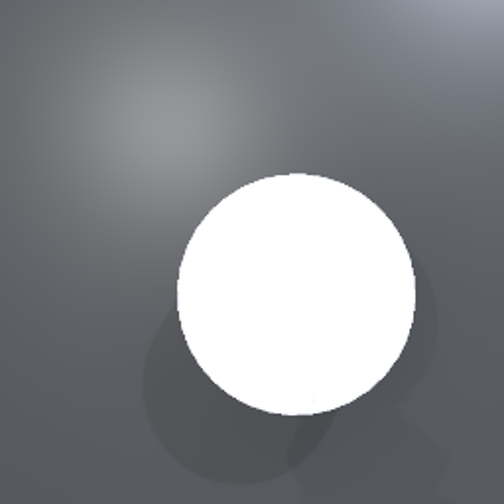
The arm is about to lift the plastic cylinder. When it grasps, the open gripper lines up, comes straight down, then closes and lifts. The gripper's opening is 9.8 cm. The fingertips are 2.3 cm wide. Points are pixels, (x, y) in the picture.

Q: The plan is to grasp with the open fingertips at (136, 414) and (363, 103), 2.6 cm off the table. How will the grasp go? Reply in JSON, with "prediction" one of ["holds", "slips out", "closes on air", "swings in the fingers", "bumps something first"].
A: {"prediction": "holds"}
